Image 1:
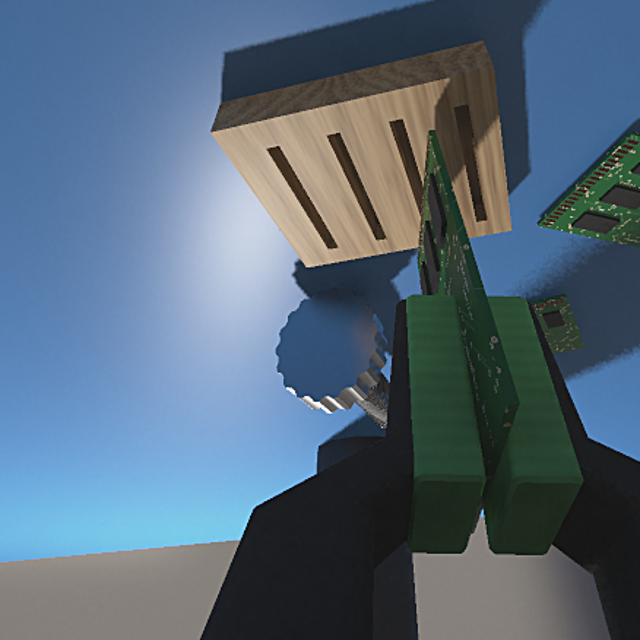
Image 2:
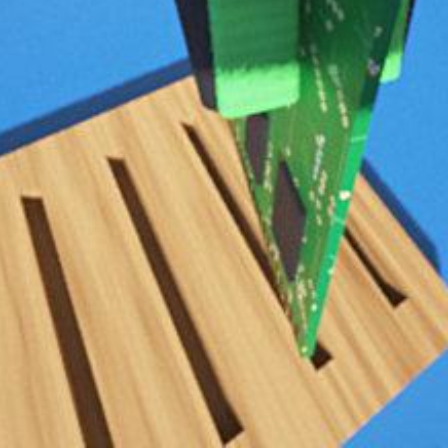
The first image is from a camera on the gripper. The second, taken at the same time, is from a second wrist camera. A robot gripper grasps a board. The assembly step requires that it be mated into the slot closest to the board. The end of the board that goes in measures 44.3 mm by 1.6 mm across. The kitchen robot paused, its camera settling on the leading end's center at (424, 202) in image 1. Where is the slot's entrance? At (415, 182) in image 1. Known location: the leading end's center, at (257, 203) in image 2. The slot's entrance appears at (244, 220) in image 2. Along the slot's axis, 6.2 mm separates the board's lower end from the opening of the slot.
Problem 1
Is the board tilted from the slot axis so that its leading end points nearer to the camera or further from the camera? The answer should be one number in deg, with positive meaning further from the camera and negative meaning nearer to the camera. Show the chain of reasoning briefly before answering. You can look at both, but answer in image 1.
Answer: If it were straight, the board would be seen about 53° from end-on
It's seen about 45° from end-on
Its tail end leans 53 - 45 = 8° nearer to the camera, so its leading end points further from the camera
Final answer: 8

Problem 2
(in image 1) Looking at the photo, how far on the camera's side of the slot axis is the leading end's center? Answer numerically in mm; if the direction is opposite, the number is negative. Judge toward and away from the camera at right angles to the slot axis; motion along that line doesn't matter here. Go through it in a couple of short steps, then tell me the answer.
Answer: Image 1: leading end at (424, 202), slot at (415, 182)
Image 2: leading end at (257, 203), slot at (244, 220)
Let g be the gap along the axis, d the offset away from image 1's camera, and s the offset to the right in image 1
s ≈ 1.7 mm
In image 1 it looks 5.2 mm out along the axis: 0.77 g + 0.63 d - 0.01 s = 5.2
In image 2 it looks 2.8 mm out along the axis: 0.39 g - 0.77 d + 0.5 s = 2.8
Solving: g = 6.3 mm, d = 0.6 mm
Final answer: -0.6

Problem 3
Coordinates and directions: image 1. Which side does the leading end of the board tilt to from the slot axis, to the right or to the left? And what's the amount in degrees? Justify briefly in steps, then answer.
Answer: Leading end at (424, 202)
50 mm back along its center line: (474, 420)
If it were straight, that would be at (459, 438)
The difference has a component of 16.0 px to the right
At about 6.07 px/mm, that's 16.0 / 6.07 = 2.6 mm
Its tail end leans asin(2.6 / 50) = 3° that way, so its leading end points to the left
Final answer: left, 3°

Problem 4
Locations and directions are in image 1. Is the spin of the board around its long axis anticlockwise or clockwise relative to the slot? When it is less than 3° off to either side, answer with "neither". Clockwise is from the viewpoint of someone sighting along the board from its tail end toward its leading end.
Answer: clockwise

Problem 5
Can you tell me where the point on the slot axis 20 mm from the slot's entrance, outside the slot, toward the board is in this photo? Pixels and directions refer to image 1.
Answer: (424, 249)

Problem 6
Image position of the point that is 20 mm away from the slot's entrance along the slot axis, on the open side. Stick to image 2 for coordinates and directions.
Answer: (252, 161)

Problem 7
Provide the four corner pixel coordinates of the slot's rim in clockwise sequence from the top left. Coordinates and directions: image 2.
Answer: (178, 120), (193, 114), (334, 358), (316, 372)

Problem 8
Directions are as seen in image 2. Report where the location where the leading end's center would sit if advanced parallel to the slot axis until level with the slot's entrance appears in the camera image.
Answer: (254, 220)

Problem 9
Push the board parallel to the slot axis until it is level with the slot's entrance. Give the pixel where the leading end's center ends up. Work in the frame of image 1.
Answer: (422, 183)

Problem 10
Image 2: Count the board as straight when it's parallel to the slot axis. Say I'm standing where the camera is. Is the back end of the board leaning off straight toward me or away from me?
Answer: Away

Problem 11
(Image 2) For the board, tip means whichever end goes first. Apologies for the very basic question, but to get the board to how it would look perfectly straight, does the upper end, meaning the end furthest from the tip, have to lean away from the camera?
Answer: No

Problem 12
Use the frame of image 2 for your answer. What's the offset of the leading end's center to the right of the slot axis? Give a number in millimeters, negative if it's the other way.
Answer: 1.7
